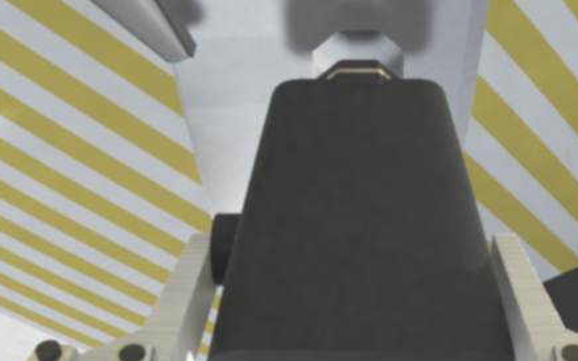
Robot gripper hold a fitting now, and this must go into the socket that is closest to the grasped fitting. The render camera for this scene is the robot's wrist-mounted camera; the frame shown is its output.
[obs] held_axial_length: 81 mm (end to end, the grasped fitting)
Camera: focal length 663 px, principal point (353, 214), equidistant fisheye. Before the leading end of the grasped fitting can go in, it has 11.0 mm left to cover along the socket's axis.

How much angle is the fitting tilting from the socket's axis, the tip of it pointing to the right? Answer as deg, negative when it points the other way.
0
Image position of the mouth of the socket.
(358, 66)
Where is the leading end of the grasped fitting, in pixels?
(358, 93)
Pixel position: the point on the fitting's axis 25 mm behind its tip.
(359, 163)
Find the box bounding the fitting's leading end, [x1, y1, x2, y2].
[314, 59, 402, 123]
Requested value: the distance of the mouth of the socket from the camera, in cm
18.4 cm
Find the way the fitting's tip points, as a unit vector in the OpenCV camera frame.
[0.00, -0.80, 0.60]
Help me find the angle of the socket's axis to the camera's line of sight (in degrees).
40 degrees
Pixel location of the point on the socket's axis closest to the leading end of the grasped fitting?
(358, 93)
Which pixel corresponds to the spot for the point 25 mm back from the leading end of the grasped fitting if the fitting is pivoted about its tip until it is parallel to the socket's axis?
(358, 163)
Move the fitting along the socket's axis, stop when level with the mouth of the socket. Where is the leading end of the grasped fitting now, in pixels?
(358, 66)
